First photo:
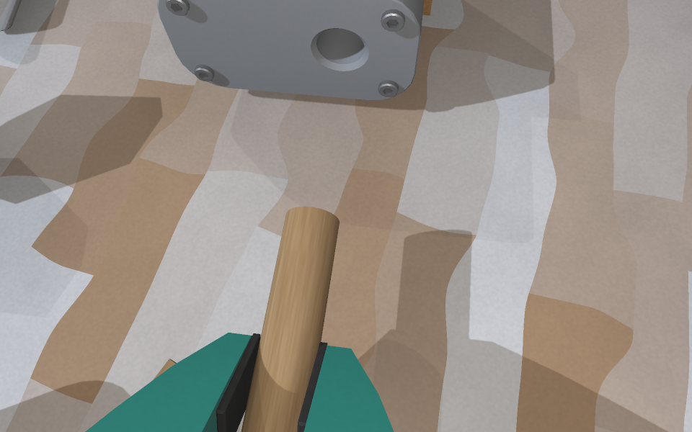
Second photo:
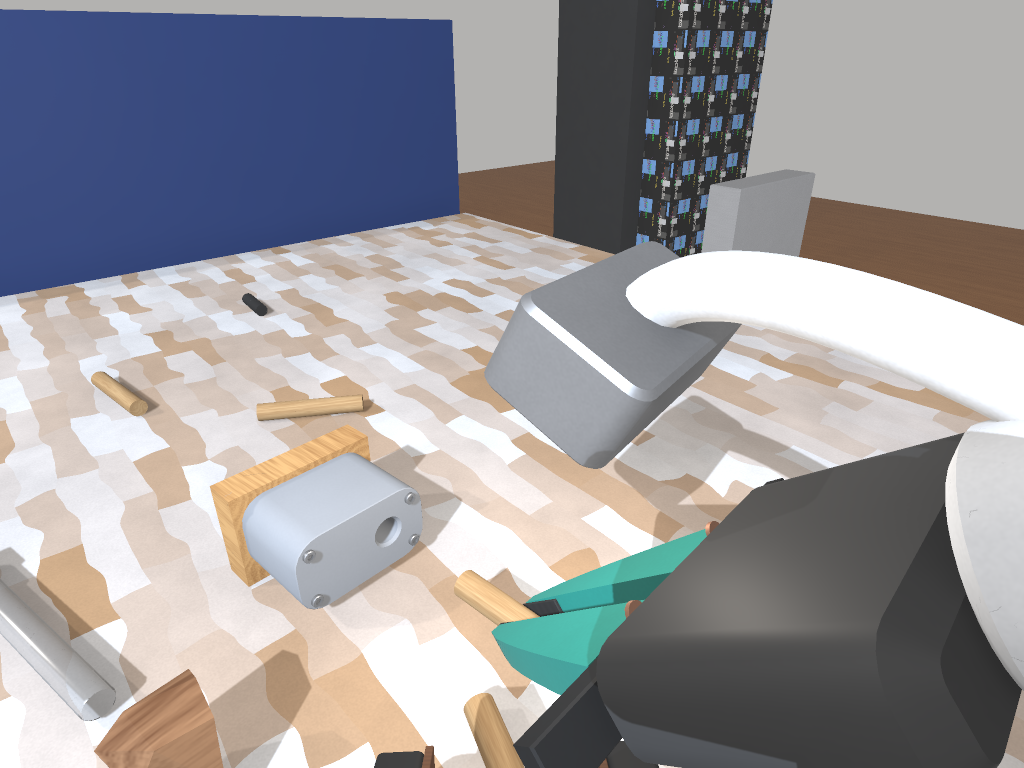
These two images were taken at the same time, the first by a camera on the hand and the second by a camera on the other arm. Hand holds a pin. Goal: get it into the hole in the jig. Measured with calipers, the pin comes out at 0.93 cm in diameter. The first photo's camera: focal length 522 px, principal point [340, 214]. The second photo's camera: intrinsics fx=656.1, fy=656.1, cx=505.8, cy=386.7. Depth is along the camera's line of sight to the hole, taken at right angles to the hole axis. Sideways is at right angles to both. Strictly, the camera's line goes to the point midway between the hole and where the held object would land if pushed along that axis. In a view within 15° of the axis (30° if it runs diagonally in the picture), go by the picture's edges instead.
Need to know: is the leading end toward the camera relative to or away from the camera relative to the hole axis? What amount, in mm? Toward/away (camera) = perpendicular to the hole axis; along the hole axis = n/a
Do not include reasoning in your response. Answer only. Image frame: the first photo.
0.3 mm toward
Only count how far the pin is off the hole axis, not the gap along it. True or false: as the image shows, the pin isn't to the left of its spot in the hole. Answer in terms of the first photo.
True
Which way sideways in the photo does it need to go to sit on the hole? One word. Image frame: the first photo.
left
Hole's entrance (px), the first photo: [339, 50]
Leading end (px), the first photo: [312, 219]
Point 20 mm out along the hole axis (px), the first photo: [325, 130]
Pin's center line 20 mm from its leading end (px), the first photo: [292, 333]
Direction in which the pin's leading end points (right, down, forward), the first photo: [0.14, -0.89, 0.44]
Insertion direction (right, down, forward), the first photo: [0.14, -0.89, 0.44]
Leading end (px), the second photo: [464, 582]
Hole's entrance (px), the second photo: [388, 531]
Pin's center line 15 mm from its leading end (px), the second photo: [497, 606]
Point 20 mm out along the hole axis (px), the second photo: [424, 557]
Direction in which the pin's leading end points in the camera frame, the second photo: [-0.73, -0.31, 0.61]
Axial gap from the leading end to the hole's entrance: 38.7 mm
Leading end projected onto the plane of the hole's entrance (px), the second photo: [390, 530]
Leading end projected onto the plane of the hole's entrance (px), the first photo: [343, 50]
